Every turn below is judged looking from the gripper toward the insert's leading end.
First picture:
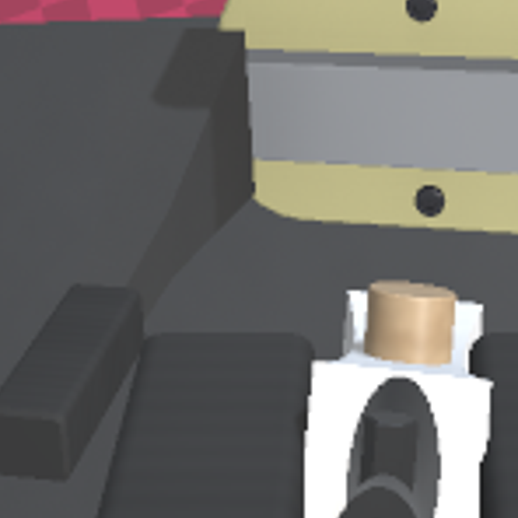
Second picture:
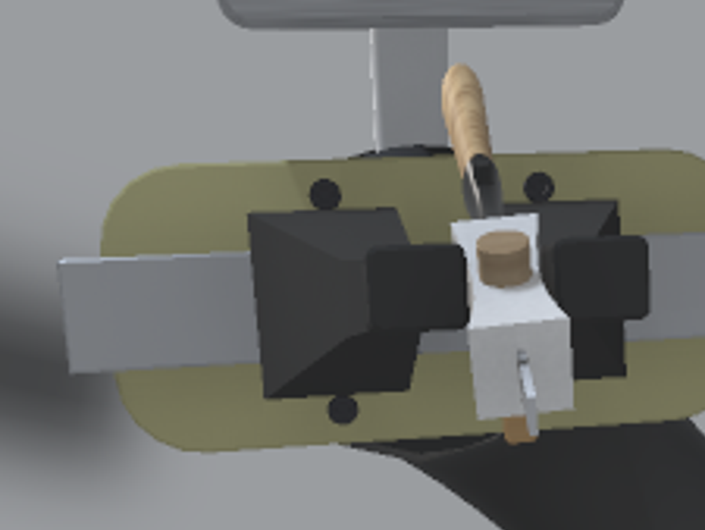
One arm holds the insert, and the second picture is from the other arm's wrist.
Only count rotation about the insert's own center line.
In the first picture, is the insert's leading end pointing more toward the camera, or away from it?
away
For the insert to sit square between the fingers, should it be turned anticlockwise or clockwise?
anticlockwise
